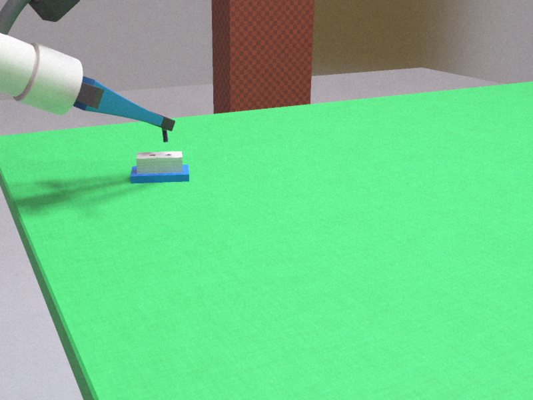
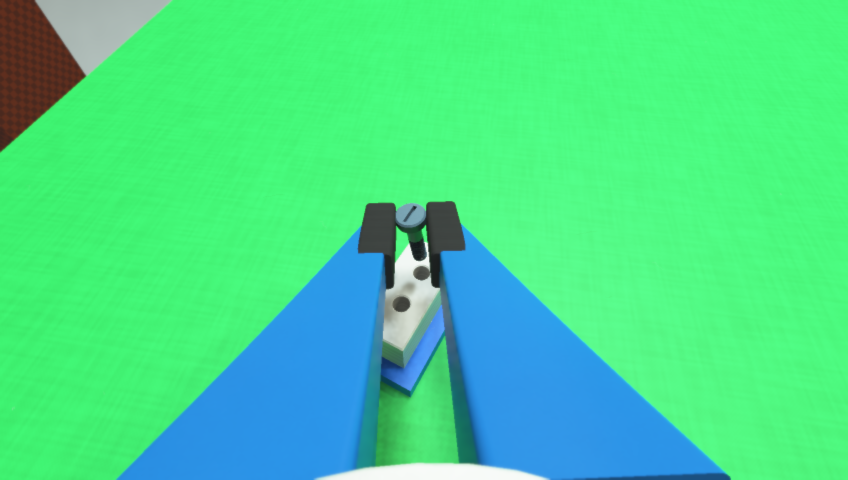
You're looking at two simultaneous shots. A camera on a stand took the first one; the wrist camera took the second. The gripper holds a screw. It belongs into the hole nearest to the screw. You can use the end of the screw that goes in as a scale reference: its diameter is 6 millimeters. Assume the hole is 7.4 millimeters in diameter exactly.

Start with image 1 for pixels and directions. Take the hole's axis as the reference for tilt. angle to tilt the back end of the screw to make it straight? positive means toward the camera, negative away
+7°
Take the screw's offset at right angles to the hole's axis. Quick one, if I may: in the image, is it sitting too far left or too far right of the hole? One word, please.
left
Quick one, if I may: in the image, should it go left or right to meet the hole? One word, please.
right
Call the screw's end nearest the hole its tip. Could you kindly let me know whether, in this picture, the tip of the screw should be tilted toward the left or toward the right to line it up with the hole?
The tip should be tilted toward the left.
